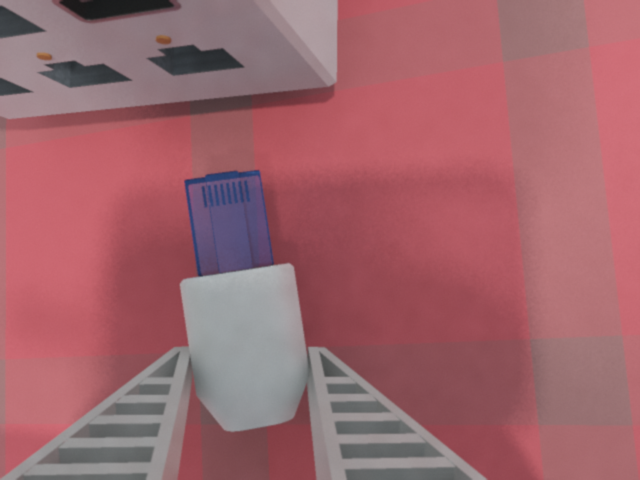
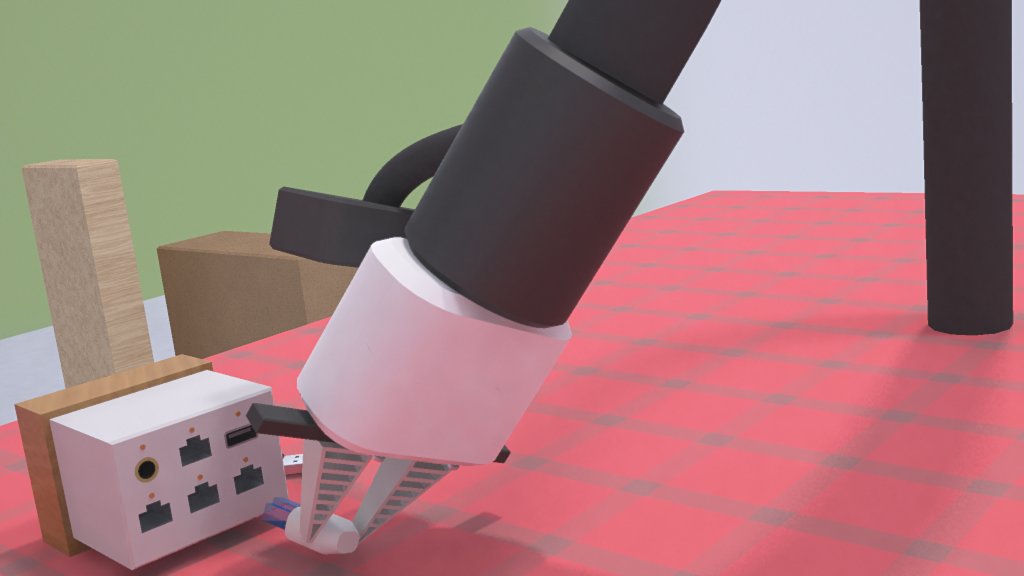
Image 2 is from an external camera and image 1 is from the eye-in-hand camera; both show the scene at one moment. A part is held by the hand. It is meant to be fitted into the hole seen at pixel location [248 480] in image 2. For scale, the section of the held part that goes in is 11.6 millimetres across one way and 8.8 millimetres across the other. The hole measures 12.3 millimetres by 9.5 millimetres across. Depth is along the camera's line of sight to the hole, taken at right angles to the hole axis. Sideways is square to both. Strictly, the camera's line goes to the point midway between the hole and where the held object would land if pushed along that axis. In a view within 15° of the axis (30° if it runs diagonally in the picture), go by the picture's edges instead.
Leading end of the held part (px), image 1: [223, 177]
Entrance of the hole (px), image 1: [196, 62]
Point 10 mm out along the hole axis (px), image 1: [194, 129]
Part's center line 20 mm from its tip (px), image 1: [241, 302]
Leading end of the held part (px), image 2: [274, 511]
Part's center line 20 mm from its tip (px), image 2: [311, 526]
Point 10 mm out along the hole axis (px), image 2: [263, 486]
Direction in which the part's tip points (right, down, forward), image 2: [-0.80, -0.17, 0.58]
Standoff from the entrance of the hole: 1.52 cm
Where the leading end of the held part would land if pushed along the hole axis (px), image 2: [252, 502]
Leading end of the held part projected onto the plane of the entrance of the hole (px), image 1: [225, 84]
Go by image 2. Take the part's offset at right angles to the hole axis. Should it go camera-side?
Yes.
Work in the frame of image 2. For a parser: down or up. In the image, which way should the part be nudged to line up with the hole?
up
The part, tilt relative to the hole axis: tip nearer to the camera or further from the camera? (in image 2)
Nearer
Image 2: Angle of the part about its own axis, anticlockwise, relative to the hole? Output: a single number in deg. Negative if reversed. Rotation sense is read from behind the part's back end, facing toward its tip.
-24
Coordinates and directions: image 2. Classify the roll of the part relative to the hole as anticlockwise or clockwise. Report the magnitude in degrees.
24 deg clockwise
